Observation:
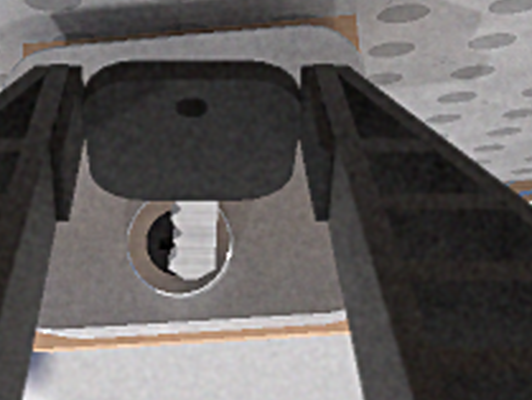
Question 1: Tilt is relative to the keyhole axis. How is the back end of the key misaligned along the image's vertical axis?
Tilted up

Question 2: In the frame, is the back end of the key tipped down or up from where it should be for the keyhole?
up

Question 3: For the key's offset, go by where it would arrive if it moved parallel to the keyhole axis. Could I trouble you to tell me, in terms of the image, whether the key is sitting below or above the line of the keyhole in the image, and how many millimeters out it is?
Below, 10.1 mm

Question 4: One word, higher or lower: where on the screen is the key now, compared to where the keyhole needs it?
lower

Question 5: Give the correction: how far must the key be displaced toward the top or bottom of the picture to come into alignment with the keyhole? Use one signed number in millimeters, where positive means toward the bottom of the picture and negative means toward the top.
-10.1 mm

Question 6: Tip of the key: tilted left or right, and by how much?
Left by 6°

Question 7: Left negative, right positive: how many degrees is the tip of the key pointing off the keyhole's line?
-6°

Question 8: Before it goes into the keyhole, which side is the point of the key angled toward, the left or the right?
It's angled toward the left.

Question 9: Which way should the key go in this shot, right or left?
It should go left.

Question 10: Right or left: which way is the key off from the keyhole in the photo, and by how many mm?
Right, 6.6 mm

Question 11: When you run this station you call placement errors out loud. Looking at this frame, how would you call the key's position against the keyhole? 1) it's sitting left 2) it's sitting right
2
